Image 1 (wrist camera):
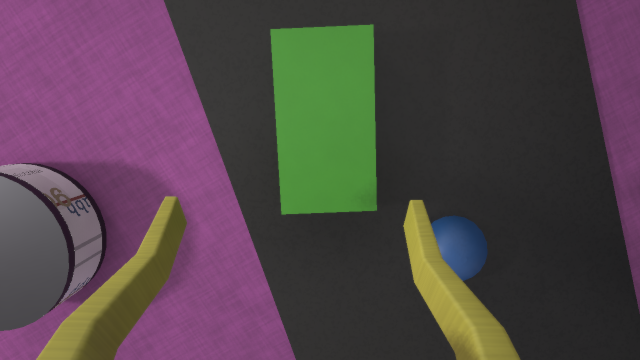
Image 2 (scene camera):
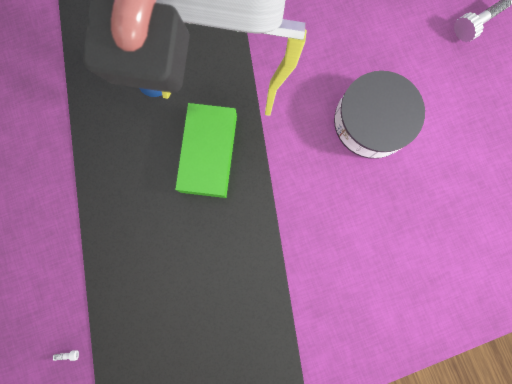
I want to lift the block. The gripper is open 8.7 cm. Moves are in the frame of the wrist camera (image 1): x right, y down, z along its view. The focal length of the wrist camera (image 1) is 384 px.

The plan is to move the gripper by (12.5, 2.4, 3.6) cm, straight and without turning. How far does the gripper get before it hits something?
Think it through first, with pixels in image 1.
Path of the gripper's tip: (294, 212) to (558, 256)
Height above the table: 7.5 cm to 4.3 cm
Nothing is in the way.
Answer: All the way

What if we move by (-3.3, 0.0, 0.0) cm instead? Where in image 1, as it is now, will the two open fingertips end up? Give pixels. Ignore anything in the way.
(97, 210) and (321, 213)

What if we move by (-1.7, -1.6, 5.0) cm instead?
(183, 172) and (351, 175)

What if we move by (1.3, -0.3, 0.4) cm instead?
(220, 202) and (437, 205)

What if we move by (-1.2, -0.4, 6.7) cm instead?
(204, 194) and (358, 196)
